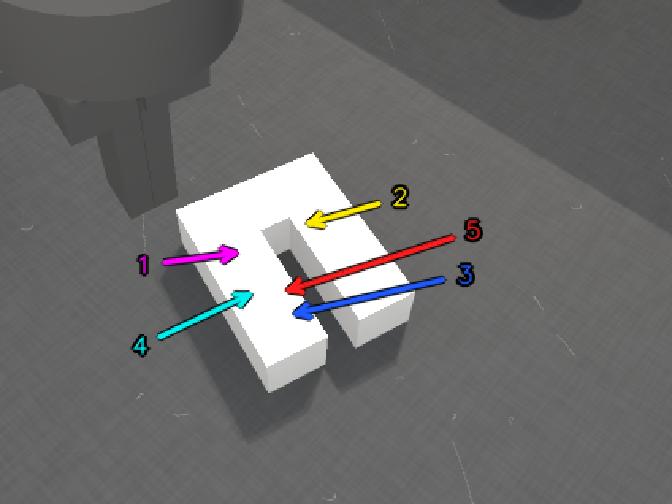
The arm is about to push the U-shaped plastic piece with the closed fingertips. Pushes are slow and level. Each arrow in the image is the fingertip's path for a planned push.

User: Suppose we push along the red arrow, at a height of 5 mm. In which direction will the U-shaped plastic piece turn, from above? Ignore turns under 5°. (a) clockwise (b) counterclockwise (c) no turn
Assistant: a

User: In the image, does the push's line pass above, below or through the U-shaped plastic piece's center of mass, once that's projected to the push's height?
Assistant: Below it

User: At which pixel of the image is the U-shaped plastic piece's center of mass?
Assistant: (289, 261)

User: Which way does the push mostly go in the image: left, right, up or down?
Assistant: left

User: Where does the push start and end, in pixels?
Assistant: From (452, 237) to (289, 290)
